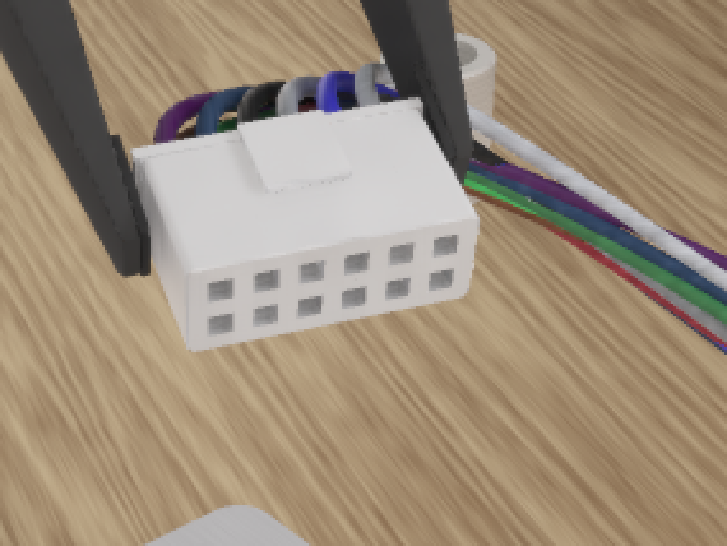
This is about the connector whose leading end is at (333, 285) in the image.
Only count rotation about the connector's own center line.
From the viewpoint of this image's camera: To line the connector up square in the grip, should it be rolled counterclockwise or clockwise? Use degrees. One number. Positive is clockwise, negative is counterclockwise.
-4.1
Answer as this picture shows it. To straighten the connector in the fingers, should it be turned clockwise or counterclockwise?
counterclockwise
